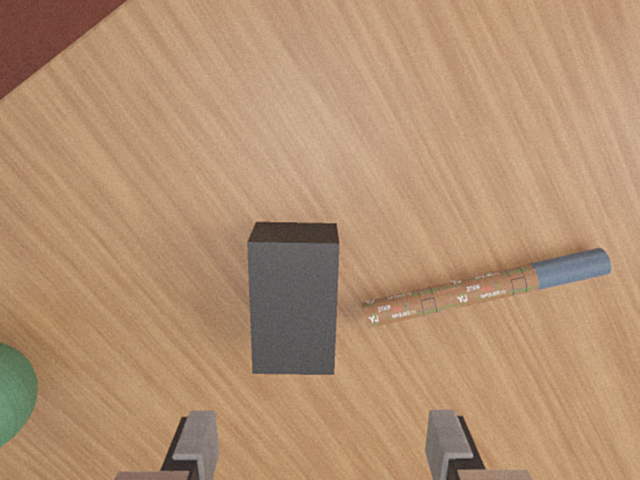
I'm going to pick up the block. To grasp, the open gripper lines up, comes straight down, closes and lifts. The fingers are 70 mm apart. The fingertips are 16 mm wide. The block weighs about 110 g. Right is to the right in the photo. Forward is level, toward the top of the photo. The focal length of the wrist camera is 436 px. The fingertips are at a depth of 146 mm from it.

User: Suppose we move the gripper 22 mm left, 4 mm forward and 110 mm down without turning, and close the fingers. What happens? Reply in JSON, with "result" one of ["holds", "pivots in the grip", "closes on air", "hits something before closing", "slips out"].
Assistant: {"result": "holds"}

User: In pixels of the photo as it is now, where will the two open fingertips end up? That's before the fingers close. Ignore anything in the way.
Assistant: (219, 278) and (342, 278)
